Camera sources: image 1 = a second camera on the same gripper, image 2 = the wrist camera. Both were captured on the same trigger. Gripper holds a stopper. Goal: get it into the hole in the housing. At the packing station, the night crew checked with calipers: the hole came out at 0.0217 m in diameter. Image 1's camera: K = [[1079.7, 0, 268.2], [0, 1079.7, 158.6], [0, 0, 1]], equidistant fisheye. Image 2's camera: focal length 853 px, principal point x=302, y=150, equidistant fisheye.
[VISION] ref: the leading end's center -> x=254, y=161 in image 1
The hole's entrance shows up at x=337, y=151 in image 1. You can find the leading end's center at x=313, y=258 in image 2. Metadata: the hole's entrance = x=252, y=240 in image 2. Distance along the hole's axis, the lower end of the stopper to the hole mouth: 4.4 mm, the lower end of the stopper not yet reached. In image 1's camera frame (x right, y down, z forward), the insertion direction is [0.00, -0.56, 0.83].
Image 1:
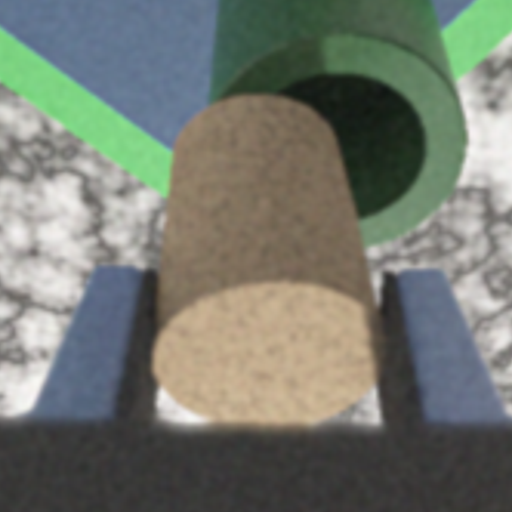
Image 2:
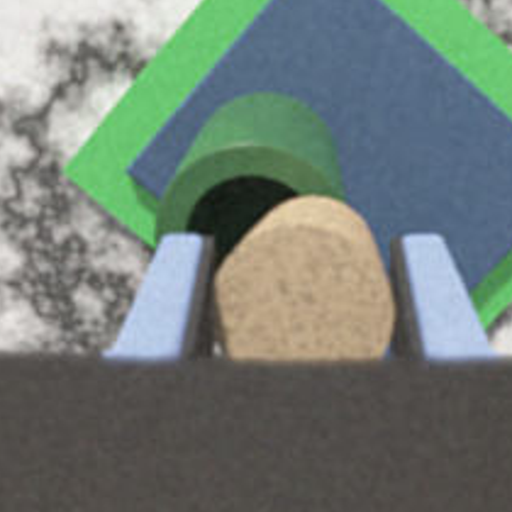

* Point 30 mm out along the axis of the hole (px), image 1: x=352, y=323
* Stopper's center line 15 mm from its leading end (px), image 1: x=262, y=255
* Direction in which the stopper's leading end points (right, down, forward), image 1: [-0.06, -0.65, 0.76]
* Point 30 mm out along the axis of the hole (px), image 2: x=238, y=316
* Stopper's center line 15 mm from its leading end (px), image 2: x=307, y=283
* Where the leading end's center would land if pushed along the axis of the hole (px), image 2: x=313, y=248
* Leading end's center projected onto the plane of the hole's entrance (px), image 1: x=255, y=140

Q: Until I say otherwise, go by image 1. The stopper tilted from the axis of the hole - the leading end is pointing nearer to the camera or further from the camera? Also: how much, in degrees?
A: 7° nearer

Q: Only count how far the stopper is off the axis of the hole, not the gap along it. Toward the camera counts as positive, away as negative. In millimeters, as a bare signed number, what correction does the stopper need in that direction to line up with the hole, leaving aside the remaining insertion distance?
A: -1.9

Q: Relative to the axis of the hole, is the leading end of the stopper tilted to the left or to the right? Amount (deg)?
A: 3° left

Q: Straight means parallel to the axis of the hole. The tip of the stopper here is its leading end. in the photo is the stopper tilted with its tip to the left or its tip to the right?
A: left

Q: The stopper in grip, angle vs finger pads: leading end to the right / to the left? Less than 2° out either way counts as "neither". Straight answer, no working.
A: Left

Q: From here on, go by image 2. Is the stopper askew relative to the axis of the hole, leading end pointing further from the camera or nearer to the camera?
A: Further
